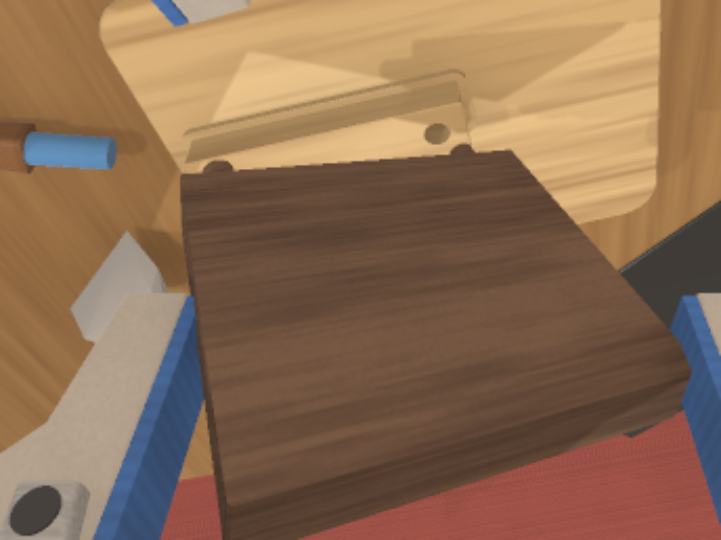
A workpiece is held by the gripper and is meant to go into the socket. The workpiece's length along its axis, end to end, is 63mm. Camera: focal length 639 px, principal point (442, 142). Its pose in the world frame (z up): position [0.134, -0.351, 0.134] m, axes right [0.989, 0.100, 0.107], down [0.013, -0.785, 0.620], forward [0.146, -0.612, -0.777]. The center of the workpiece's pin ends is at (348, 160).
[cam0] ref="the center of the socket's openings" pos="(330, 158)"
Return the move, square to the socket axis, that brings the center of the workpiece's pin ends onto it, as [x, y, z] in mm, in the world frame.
[-3.9, -10.8, 0.0]
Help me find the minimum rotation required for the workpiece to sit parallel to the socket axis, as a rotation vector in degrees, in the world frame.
[5, -16, 0]
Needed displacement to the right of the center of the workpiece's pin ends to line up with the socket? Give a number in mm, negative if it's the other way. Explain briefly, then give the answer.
Leading end at (348, 160), socket at (330, 158)
Gap along the axis ≈ 13.8 mm
Pushed straight in, it lands at (348, 118)
Its miss has a component of 17.3 px to the right
Scale that way ≈ 4.75 px/mm
Offset = 17.3 / 4.75 = 3.6 mm
Answer: -3.6
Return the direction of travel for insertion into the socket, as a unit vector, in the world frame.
[0.00, 0.00, -1.00]
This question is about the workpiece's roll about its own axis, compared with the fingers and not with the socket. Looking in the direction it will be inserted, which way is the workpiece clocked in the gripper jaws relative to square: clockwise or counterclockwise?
Clockwise
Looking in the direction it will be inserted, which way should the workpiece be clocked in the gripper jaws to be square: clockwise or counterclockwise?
Counterclockwise
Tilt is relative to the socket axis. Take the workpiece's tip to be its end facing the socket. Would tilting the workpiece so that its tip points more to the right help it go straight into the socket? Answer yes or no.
yes
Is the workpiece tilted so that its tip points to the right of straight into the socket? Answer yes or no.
no
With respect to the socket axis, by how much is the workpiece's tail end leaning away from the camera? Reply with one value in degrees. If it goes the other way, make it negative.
-5
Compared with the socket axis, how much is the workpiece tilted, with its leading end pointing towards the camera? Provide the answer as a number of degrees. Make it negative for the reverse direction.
-5
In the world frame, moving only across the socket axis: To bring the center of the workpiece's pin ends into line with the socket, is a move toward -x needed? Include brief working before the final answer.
Move to the right ≈ -3.6 mm, along [1.00, -0.02, 0.00]
Move further from the camera ≈ 10.9 mm, along [-0.02, -1.00, 0.00]
x: -3.6 × 1.0 + 10.9 × -0.02 = -3.8 mm
Answer: yes
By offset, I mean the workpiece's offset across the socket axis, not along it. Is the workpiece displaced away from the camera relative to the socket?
No
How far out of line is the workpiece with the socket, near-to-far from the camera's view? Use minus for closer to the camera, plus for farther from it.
-10.9 mm
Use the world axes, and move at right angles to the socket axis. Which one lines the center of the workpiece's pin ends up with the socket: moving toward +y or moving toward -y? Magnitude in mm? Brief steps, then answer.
Move to the right ≈ -3.6 mm, along [1.00, -0.02, 0.00]
Move further from the camera ≈ 10.9 mm, along [-0.02, -1.00, 0.00]
y: -3.6 × -0.02 + 10.9 × -1.0 = -10.8 mm
Answer: 10.8 mm -y
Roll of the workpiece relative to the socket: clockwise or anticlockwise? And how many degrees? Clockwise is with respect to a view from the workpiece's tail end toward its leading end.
23° clockwise
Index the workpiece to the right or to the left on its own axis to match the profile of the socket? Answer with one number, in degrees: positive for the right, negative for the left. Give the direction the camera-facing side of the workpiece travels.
-23
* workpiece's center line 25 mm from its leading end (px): (391, 245)
